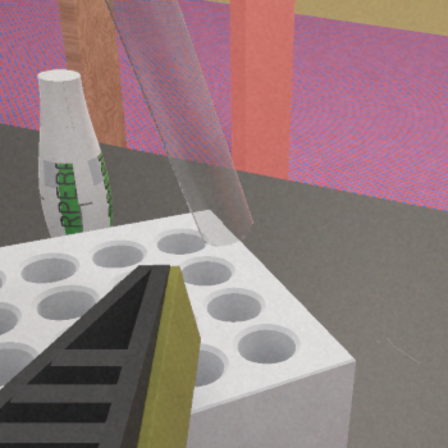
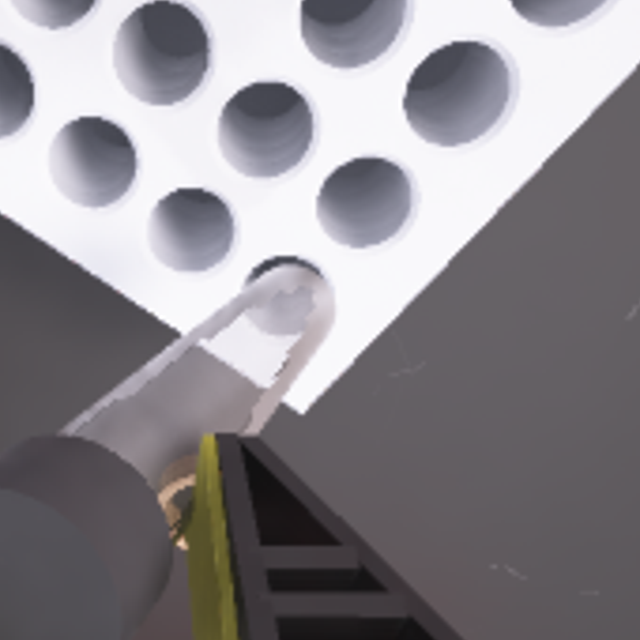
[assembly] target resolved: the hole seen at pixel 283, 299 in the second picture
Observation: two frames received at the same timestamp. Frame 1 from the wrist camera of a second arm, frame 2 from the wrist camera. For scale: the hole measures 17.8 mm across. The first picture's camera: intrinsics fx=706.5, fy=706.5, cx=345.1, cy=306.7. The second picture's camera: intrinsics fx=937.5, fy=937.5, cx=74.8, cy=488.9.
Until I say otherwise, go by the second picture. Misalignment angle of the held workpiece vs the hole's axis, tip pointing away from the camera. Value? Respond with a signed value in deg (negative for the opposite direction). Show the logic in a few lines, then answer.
Tip at (290, 310)
50 mm back along its center line: (207, 395)
If it were straight, that would be at (294, 479)
The difference has a component of 75.9 px closer to the camera
At about 6.9 px/mm, that's 75.9 / 6.9 = 11.0 mm
Its tail end leans asin(11.0 / 50) = 13° that way, so its tip points farther from the camera
So: 13
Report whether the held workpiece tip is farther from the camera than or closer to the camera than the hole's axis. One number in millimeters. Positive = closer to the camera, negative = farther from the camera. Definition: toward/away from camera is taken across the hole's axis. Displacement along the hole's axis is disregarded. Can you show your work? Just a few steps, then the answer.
The second picture: tip at (290, 310), hole at (283, 299)
The first picture: tip at (228, 231), hole at (266, 343)
Let g be the gap along the axis, d the offset away from the second picture's camera, and s the offset to the right in the second picture
s ≈ 1.3 mm
In the second picture it looks 1.9 mm out along the axis: 0.4 g + 0.92 d - 0.01 s = 1.9
In the first picture it looks 31.3 mm out along the axis: 0.8 g - 0.23 d + 0.55 s = 31.3
Solving: g = 34.5 mm, d = -12.9 mm
So: 12.9
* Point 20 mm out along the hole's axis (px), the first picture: (268, 287)
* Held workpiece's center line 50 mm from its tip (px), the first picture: (164, 61)
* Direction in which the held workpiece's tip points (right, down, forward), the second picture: [0.40, -0.37, 0.84]
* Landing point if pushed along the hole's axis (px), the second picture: (289, 237)
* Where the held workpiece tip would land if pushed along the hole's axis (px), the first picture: (229, 330)
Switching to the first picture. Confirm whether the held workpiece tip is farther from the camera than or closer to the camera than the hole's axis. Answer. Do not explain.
Farther
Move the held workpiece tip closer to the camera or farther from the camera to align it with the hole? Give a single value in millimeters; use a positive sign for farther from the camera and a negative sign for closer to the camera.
-6.6
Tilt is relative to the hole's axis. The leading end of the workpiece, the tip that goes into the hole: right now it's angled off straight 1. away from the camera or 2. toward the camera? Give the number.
1
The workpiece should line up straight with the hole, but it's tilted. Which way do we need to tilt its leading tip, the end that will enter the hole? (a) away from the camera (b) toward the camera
b
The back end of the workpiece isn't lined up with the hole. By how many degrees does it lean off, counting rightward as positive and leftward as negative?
-17°
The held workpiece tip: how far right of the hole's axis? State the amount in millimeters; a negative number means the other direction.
-11.3
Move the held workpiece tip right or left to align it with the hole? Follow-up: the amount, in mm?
Right, 11.3 mm
